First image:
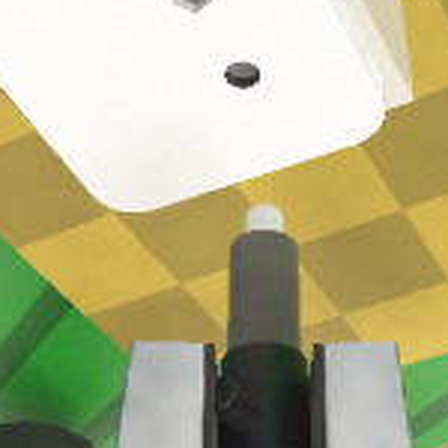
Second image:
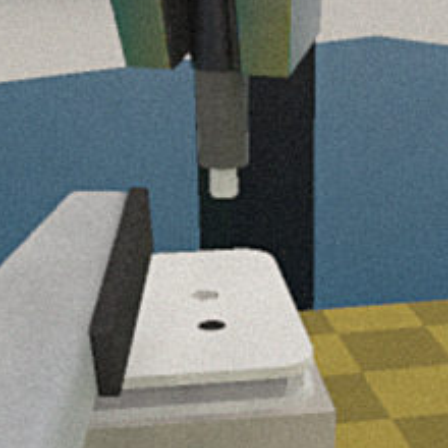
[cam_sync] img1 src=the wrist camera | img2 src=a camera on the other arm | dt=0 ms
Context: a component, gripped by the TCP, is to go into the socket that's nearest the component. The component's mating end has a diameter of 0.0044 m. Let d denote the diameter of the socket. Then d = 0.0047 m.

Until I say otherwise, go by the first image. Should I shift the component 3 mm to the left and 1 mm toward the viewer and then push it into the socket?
No. Swing the component's rear end 2.7 degrees toward the viewer, pivoting on its tip. Then make that move, and slide it straight in.
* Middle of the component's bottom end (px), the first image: (264, 214)
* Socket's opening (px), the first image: (242, 75)
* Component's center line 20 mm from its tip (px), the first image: (264, 350)
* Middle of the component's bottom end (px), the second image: (224, 194)
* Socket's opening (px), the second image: (211, 325)
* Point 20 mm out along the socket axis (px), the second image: (208, 219)
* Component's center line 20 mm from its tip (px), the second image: (221, 77)
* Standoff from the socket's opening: 25 mm
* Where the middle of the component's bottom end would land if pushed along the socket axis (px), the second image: (227, 330)
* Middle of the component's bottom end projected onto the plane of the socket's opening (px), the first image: (266, 82)
